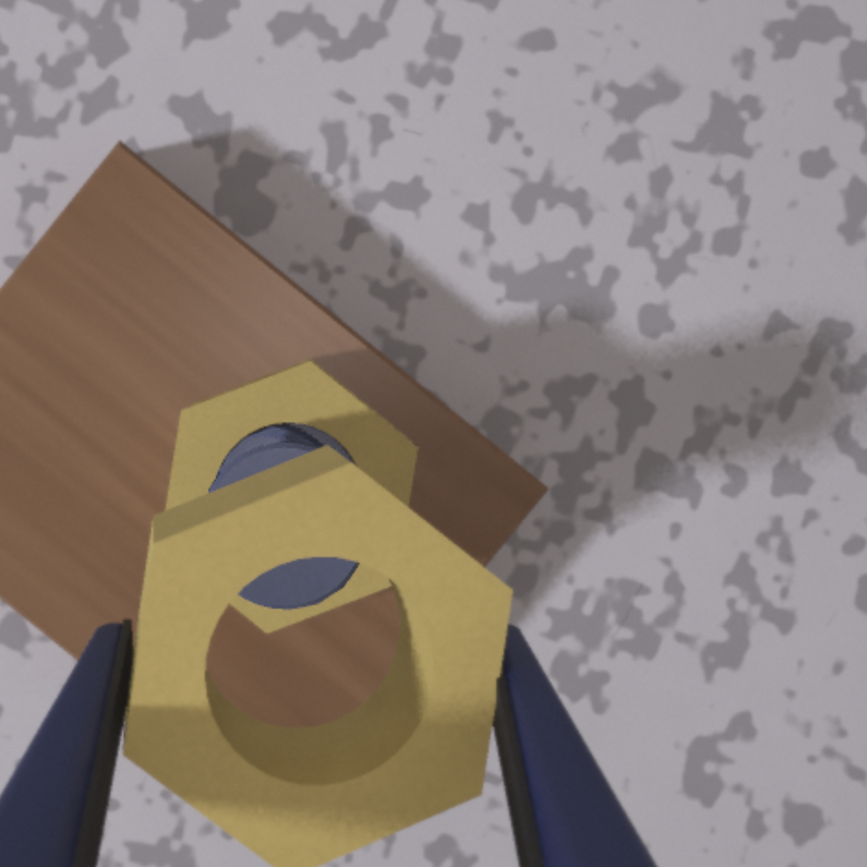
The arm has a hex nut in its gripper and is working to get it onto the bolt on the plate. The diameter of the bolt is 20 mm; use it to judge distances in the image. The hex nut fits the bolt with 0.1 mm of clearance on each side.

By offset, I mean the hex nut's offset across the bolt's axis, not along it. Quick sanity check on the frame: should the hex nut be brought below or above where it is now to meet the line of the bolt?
Above
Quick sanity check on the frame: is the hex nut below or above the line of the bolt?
Below
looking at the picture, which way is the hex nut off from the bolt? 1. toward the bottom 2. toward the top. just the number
1
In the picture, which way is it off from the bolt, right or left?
right
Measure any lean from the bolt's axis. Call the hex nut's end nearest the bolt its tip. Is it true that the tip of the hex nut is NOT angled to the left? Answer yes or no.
no
